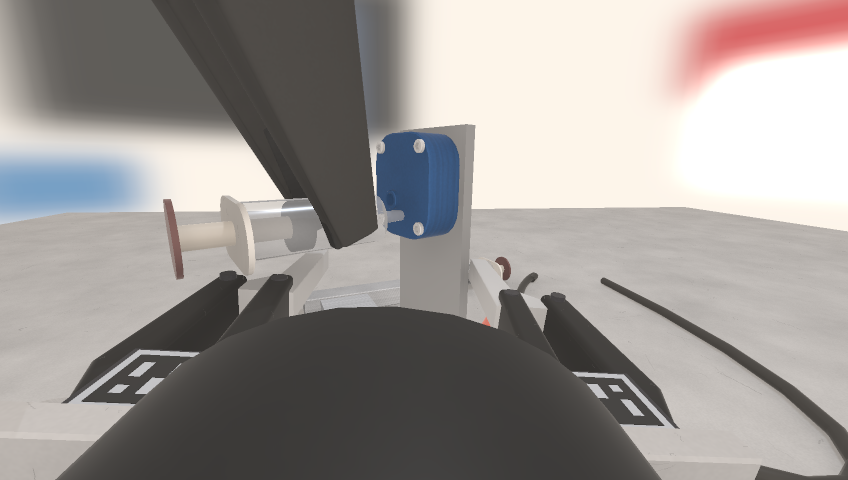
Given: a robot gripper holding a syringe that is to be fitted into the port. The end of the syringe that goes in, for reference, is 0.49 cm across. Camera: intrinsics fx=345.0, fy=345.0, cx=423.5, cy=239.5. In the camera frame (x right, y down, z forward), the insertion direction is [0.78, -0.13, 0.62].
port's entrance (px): (389, 199)
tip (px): (401, 215)
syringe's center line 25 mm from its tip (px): (343, 221)
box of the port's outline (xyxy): [386, 193, 393, 206]
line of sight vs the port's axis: 57°
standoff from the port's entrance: 0.3 mm
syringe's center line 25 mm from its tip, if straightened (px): (343, 221)
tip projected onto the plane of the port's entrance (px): (402, 215)

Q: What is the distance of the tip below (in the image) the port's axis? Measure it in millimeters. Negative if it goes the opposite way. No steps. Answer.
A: 6.7

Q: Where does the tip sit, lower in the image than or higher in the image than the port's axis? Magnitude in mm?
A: lower, 6.7 mm

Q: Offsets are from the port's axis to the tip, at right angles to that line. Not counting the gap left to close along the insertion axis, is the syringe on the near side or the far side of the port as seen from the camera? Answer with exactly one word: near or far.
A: near

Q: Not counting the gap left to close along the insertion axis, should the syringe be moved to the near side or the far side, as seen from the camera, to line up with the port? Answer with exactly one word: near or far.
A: far
